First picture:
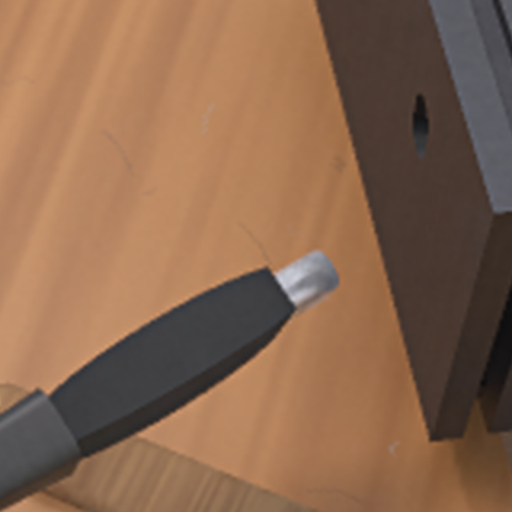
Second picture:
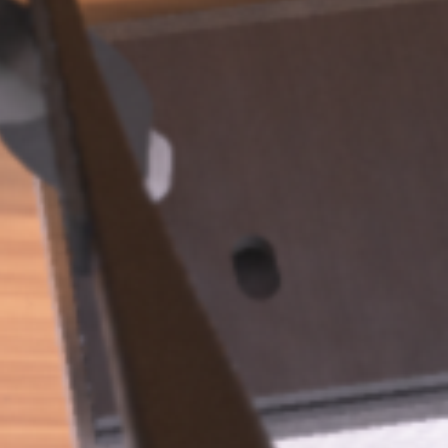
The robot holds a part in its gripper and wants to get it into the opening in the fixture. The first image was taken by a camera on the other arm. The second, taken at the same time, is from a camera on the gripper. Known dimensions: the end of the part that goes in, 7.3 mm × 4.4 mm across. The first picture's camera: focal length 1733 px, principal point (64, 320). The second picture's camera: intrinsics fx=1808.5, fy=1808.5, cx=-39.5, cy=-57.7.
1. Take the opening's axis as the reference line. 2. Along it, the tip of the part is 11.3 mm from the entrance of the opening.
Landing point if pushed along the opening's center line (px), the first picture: (434, 257)
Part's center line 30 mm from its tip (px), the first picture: (69, 423)
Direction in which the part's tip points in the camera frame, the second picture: [0.48, 0.40, 0.78]
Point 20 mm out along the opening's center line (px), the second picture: (270, 191)
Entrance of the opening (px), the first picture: (420, 125)

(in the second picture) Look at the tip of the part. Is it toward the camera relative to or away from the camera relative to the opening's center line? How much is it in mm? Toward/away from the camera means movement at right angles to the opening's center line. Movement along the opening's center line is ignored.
Away, 4.8 mm
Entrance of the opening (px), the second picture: (255, 267)

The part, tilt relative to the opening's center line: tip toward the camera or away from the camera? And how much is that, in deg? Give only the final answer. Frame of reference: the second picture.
Away, 10°

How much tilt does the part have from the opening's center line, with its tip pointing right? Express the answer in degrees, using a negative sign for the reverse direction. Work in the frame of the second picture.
24
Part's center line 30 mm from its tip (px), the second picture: (25, 74)

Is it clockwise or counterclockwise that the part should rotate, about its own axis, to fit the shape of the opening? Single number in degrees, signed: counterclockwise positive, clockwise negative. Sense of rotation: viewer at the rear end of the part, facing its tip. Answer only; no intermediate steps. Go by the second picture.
14

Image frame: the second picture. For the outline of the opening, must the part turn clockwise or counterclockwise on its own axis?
Counterclockwise
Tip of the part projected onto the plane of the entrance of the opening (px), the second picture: (150, 212)
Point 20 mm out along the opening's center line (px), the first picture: (219, 154)
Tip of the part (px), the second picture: (152, 169)
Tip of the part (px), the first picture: (322, 273)

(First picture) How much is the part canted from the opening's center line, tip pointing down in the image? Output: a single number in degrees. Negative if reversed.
-20

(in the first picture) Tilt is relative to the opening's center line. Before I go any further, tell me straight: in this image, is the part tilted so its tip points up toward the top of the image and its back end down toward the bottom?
Yes

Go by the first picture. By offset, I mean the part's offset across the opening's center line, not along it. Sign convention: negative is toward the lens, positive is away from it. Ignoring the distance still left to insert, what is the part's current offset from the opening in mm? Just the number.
1.2

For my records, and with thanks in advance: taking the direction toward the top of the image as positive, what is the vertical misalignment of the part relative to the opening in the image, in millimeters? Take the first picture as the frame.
-13.1 mm

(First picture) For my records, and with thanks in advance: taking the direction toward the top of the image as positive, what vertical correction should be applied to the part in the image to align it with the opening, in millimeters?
+13.1 mm
